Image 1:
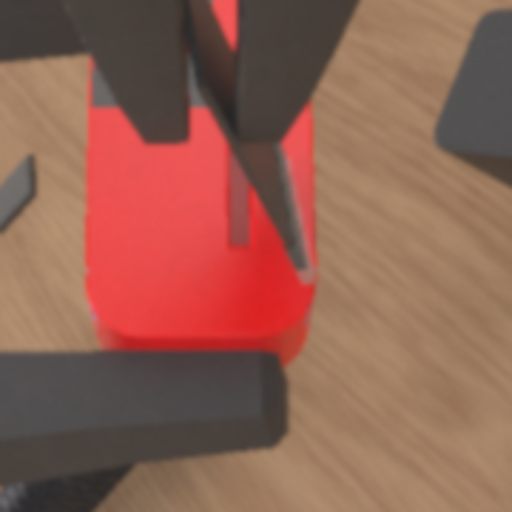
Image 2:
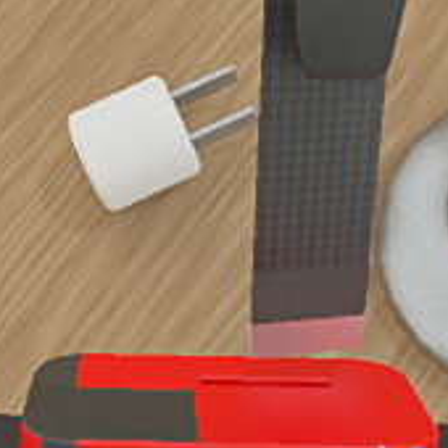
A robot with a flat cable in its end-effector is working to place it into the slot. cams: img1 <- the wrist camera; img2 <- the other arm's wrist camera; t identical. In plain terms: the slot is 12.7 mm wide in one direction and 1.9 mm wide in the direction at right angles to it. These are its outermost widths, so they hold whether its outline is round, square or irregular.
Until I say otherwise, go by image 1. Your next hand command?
Tilt the flat cable's tail end 12.0° right, pivoting on its tip. Twist it 9.9° clockwise, as seen from its tail end. Move the flat cable 5.5 mm left and 4.1 mm away from the camera. Then push it straight in.
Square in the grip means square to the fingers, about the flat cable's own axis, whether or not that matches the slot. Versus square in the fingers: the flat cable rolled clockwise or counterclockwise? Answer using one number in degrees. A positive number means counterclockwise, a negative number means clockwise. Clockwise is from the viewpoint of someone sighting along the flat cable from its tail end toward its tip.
+9.8
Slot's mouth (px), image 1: (239, 179)
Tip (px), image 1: (296, 221)
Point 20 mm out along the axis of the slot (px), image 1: (242, 98)
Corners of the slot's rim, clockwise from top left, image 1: (228, 115), (248, 115), (251, 245), (230, 245)
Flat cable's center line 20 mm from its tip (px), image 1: (255, 142)
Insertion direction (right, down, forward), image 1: [0.00, 0.38, 0.92]
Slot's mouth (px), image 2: (265, 381)
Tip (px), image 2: (305, 350)
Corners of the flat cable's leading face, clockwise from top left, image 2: (248, 352), (358, 342), (361, 347), (250, 358)
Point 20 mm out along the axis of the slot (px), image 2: (273, 186)
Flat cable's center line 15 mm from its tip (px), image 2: (314, 221)
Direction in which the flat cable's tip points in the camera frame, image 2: [0.01, 0.91, 0.41]
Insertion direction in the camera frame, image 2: [-0.01, 0.98, 0.22]
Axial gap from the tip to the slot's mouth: 1.4 mm
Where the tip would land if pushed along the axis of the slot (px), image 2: (304, 363)
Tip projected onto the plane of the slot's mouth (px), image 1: (295, 226)
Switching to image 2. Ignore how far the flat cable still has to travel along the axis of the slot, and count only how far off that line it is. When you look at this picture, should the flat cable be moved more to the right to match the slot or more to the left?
left
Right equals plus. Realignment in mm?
-3.9 mm
